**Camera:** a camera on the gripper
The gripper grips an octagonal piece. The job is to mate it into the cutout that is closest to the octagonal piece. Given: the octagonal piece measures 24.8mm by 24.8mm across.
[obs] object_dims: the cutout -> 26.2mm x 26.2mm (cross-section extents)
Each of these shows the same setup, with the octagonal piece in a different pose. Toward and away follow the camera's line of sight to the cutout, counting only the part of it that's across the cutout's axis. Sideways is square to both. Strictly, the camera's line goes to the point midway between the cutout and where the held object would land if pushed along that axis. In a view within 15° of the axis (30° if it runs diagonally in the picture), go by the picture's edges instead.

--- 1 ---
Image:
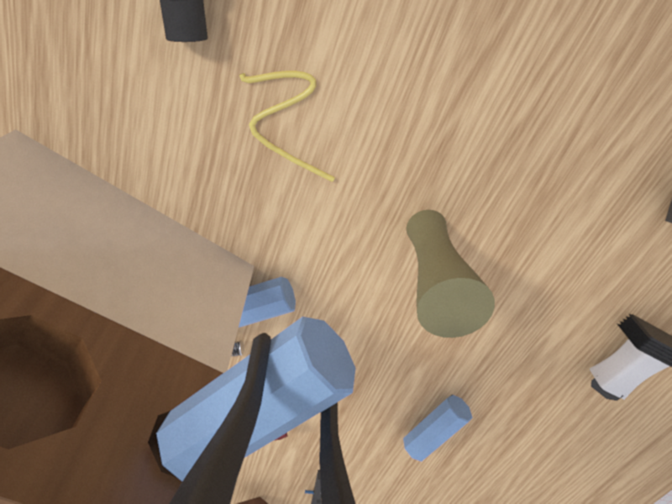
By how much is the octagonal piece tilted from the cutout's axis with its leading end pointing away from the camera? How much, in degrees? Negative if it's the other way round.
-5
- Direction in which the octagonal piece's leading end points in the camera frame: [-0.74, 0.57, 0.35]

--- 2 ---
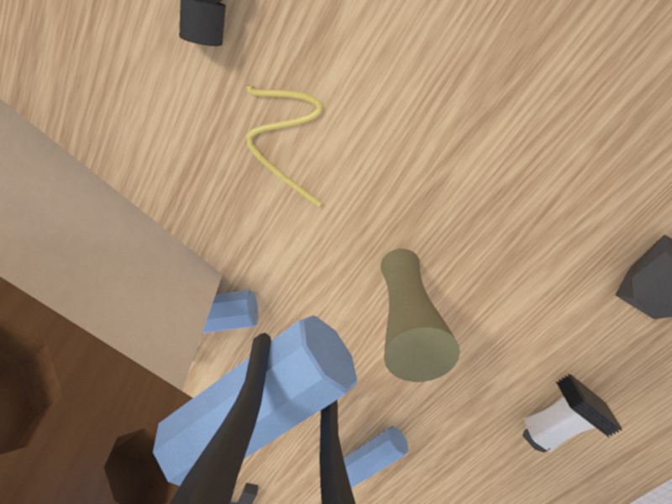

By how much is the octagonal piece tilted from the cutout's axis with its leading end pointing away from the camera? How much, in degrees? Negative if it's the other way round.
-3
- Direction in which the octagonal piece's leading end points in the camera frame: [-0.75, 0.59, 0.30]

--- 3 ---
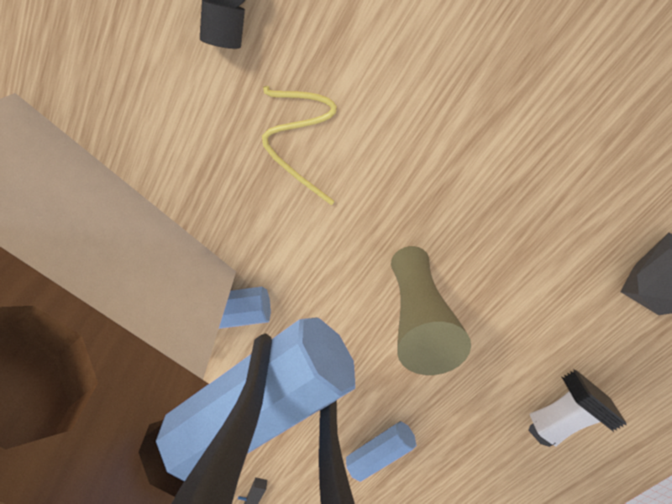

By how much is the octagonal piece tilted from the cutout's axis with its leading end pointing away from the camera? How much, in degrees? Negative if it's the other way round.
0

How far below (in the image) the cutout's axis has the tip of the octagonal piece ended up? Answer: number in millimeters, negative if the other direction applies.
0.0
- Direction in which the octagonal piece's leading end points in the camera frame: [-0.74, 0.57, 0.35]

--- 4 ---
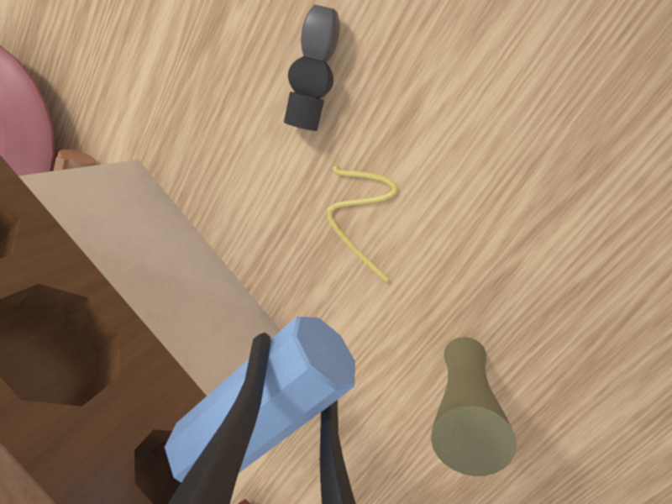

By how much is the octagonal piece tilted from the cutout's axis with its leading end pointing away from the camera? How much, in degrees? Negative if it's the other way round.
2

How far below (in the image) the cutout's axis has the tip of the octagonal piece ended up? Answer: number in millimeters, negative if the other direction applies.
2.2
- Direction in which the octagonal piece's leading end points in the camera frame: [-0.68, 0.64, 0.36]

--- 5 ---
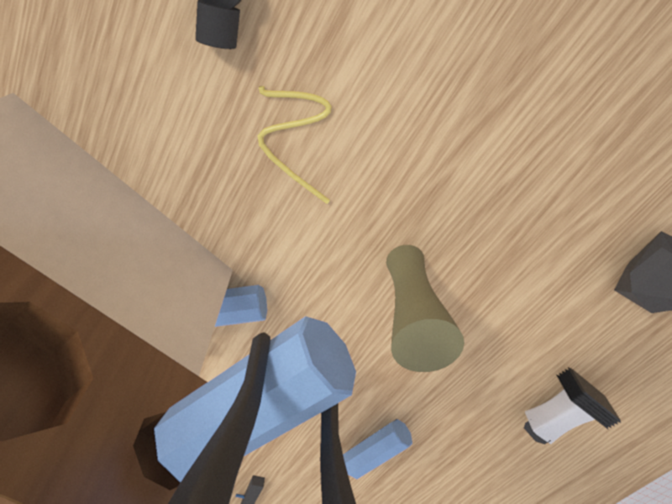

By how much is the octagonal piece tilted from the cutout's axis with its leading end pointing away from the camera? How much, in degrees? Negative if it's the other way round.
-1

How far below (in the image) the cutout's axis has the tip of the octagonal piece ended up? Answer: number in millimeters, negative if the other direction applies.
1.7
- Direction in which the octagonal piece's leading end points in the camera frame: [-0.76, 0.55, 0.34]

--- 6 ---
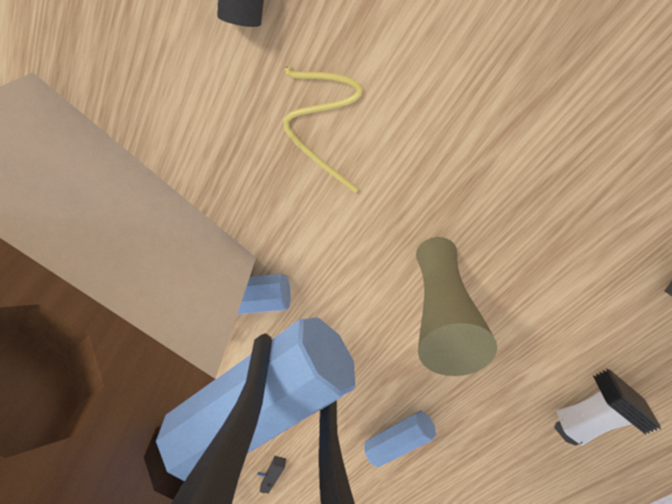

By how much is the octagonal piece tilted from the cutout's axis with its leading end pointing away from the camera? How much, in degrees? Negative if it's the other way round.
-4

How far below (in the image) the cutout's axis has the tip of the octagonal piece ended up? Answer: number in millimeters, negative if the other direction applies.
-2.8
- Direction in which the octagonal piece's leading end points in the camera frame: [-0.74, 0.57, 0.35]

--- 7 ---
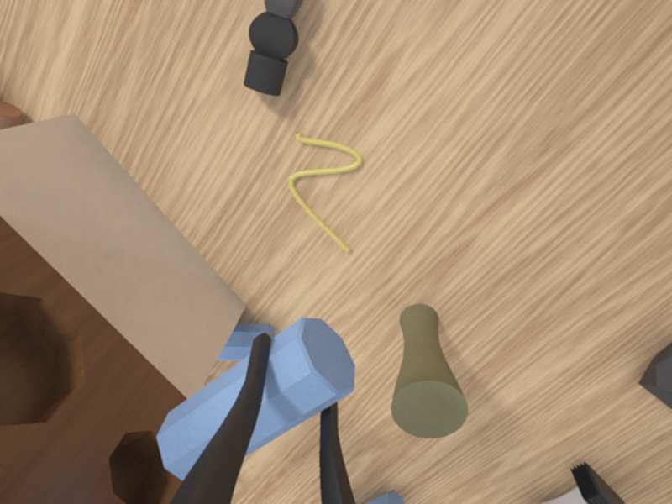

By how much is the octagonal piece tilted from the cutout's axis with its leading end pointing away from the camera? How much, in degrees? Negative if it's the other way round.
2
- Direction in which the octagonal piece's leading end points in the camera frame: [-0.74, 0.57, 0.35]

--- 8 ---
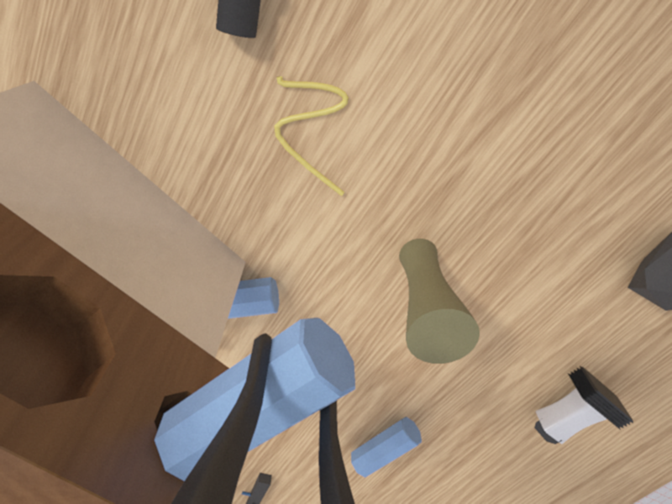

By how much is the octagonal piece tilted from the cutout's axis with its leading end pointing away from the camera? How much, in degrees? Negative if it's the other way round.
0

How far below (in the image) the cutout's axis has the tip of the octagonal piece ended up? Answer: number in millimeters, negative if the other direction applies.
4.7
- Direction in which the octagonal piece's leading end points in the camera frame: [-0.75, 0.56, 0.34]
